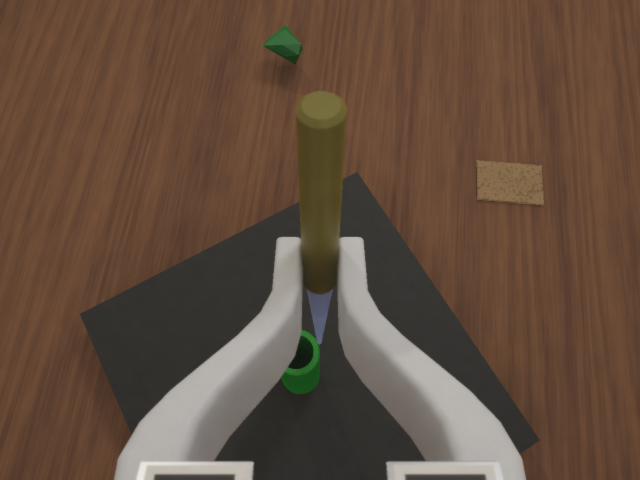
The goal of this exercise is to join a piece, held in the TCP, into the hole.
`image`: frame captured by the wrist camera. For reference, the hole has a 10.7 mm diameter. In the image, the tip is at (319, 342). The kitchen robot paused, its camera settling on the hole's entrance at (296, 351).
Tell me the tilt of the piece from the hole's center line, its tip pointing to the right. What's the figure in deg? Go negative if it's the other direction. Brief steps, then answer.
Tip at (319, 342)
50 mm back along its center line: (320, 257)
If it were straight, that would be at (319, 292)
The difference has a component of 0.9 px to the right
At about 4.44 px/mm, that's 0.9 / 4.44 = 0.2 mm
Its upper end leans asin(0.2 / 50) = 0° that way
Final answer: 0
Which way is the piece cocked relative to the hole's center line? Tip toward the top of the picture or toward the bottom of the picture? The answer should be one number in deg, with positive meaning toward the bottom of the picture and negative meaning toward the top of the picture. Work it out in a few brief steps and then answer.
Tip at (319, 342)
50 mm back along its center line: (320, 257)
If it were straight, that would be at (319, 292)
The difference has a component of 36.0 px toward the top of the picture
At about 4.2 px/mm, that's 36.0 / 4.2 = 8.6 mm
Its upper end leans asin(8.6 / 50) = 10° that way, so its tip points toward the bottom of the picture
Final answer: 10
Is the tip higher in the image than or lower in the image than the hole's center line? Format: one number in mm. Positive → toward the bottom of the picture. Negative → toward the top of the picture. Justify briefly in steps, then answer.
Tip at (319, 342), hole at (296, 351)
Gap along the axis ≈ 5.4 mm
Pushed straight in, it lands at (319, 345)
Its miss has a component of 5.8 px toward the top of the picture
Scale that way ≈ 3.22 px/mm
Offset = 5.8 / 3.22 = 1.8 mm
Final answer: -1.8
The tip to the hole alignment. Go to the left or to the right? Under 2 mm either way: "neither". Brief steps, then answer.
Tip at (319, 342), hole at (296, 351)
Gap along the axis ≈ 5.4 mm
Pushed straight in, it lands at (319, 345)
Its miss has a component of 22.9 px to the right
Scale that way ≈ 3.24 px/mm
Offset = 22.9 / 3.24 = 7.1 mm
Final answer: Left
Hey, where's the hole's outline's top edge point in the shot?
(296, 334)
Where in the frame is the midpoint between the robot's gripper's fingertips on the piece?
(319, 256)
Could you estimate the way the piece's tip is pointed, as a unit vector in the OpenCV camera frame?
[0.00, 0.54, 0.84]
